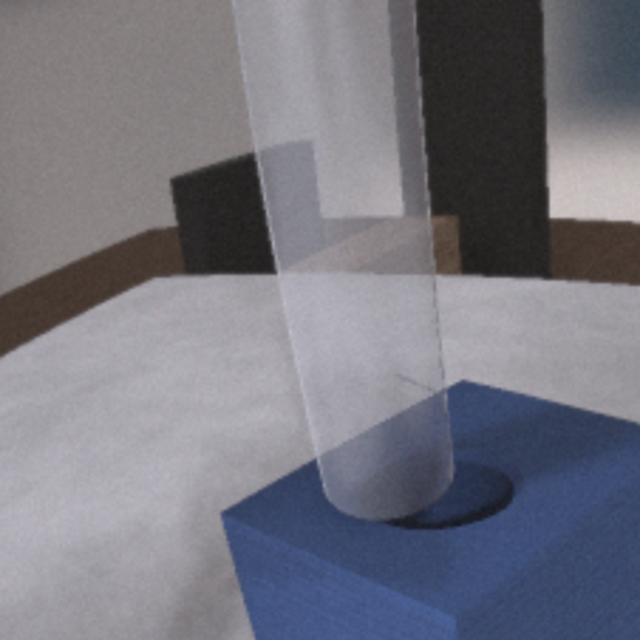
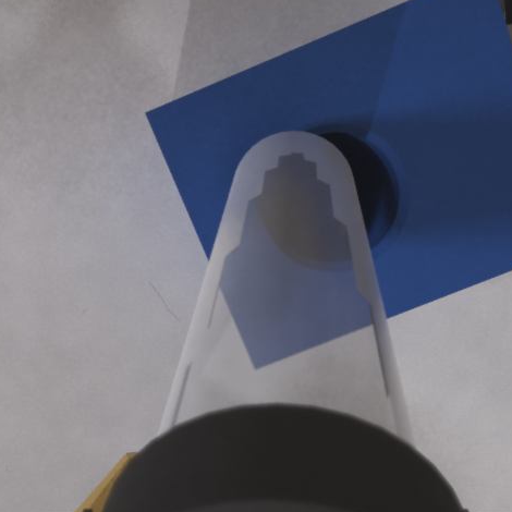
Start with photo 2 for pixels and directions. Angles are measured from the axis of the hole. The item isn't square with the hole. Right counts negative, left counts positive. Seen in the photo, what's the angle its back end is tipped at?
5°
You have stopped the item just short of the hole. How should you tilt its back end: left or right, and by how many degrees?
Right, 5°
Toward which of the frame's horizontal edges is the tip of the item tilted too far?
Toward the top edge
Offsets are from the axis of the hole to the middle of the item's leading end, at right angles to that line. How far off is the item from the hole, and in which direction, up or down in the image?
3 mm up
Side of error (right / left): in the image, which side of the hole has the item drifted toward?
Left
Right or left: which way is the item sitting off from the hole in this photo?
left
